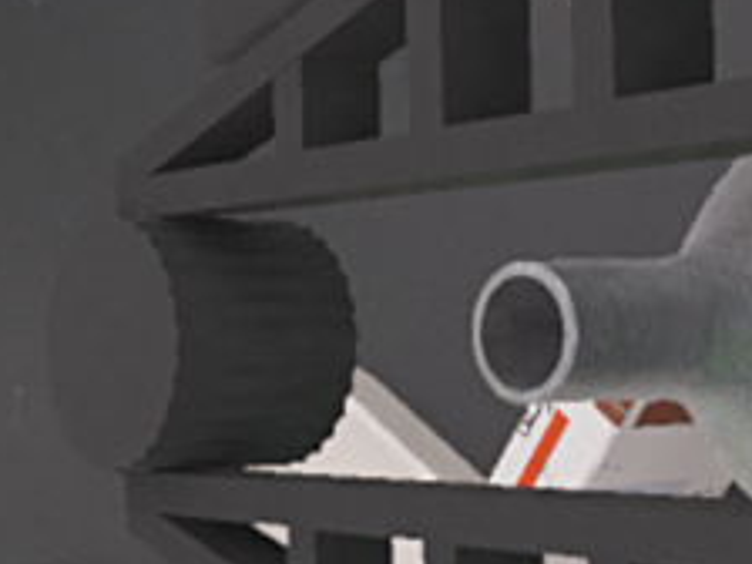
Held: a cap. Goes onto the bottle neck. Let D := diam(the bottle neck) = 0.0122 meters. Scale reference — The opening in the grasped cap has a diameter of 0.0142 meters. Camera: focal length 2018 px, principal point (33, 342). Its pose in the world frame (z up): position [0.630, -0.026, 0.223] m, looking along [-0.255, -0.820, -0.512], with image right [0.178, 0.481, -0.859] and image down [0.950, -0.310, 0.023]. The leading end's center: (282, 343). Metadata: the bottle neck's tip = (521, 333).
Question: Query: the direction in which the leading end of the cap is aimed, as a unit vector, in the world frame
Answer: [0.03, 0.03, -1.00]
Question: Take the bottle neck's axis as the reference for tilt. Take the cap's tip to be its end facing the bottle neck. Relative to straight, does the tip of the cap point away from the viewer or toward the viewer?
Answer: toward
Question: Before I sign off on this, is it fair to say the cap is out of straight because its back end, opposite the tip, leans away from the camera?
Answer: Yes
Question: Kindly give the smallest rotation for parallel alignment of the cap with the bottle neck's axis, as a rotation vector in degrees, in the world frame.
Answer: [-2, 2, 0]
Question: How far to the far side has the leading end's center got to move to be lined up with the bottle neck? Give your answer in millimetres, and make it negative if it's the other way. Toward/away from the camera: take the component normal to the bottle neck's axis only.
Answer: -0.2
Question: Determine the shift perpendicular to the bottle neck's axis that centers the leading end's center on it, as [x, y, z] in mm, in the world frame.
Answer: [-0.2, 0.3, 0.0]
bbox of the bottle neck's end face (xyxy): [471, 261, 574, 404]
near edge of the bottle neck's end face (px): (574, 331)
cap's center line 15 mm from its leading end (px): (118, 343)
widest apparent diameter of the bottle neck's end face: 144 px
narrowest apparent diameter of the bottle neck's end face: 103 px
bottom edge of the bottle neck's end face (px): (523, 405)
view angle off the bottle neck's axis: 45.6 degrees
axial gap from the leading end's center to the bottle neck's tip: 25.3 mm
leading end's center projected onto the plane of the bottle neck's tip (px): (519, 336)
